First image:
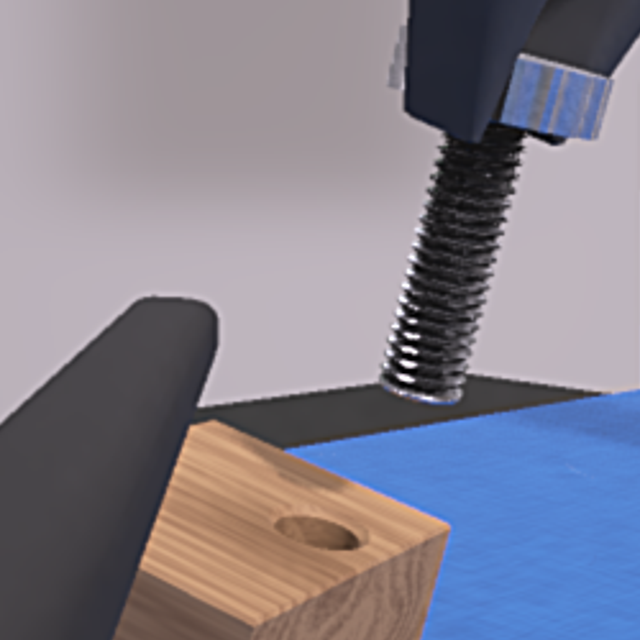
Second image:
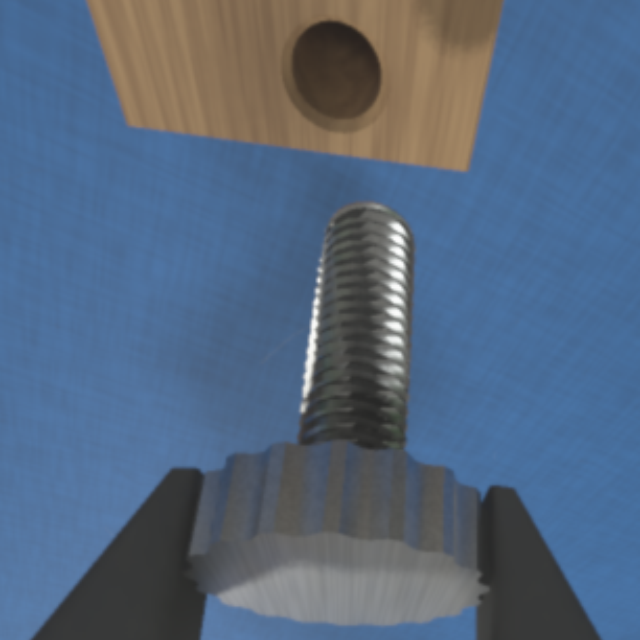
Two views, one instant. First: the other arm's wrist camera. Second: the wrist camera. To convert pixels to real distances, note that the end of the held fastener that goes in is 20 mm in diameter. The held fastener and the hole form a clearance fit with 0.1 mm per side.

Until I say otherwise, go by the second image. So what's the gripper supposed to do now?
Move the held fastener 11 mm left and 10 mm towards the camera. Then slide it straight in.
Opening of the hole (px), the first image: (319, 526)
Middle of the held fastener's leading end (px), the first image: (418, 390)
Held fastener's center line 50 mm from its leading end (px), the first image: (473, 179)
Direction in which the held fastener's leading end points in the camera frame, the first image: [-0.25, 0.95, 0.18]
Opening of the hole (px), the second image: (336, 78)
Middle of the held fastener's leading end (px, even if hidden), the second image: (370, 239)
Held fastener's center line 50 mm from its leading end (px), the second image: (353, 437)
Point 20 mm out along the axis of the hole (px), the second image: (327, 136)
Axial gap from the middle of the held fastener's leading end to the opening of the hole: 36 mm
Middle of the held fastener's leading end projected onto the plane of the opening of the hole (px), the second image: (379, 133)
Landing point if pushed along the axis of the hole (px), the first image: (380, 534)

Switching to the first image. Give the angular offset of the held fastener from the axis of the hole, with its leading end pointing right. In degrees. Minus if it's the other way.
0
